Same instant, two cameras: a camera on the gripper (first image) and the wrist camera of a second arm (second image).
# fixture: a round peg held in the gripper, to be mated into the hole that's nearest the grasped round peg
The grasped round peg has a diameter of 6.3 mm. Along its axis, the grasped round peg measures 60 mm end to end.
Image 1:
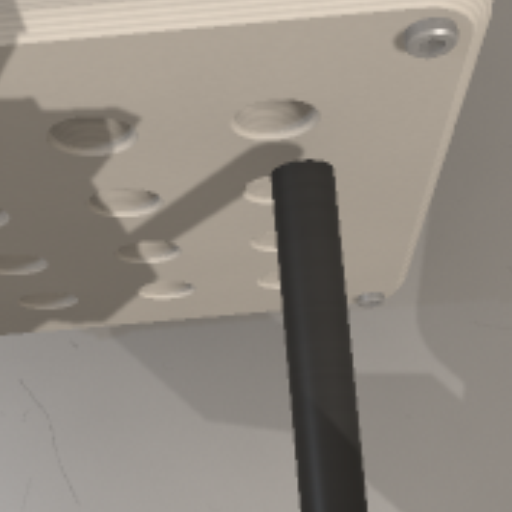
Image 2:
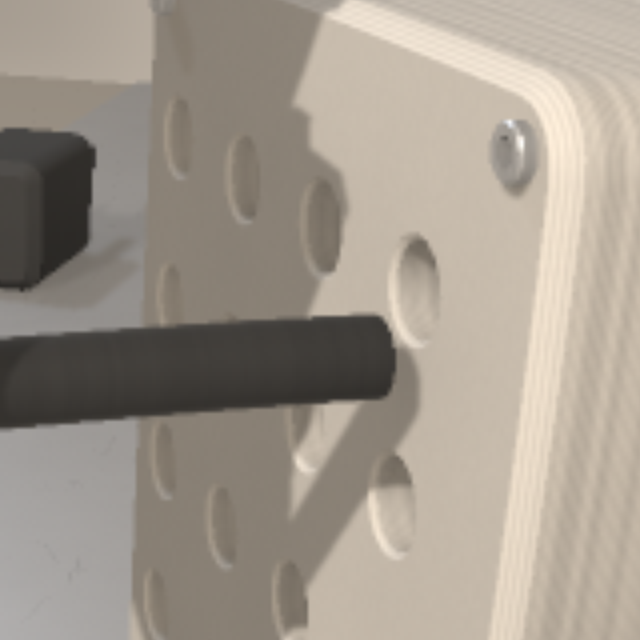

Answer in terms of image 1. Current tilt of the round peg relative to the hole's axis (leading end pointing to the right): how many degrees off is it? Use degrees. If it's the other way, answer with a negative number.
0
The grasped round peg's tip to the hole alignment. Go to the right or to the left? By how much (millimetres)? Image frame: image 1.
Left, 2.2 mm
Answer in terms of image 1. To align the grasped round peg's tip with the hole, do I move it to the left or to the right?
Left
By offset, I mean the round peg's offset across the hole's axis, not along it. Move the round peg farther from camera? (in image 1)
No
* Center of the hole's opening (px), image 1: (274, 120)
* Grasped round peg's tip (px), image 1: (302, 172)
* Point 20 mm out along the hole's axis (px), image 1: (293, 323)
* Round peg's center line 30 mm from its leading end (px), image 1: (330, 472)
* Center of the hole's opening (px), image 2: (413, 291)
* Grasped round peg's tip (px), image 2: (376, 356)
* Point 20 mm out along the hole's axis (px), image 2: (159, 303)
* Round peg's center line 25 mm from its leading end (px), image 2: (47, 380)
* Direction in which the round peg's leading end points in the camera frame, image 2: [0.95, -0.14, 0.30]
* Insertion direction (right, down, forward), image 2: [0.95, -0.14, 0.30]
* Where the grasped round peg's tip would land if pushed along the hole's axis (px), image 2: (422, 354)
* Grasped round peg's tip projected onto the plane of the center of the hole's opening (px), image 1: (299, 137)
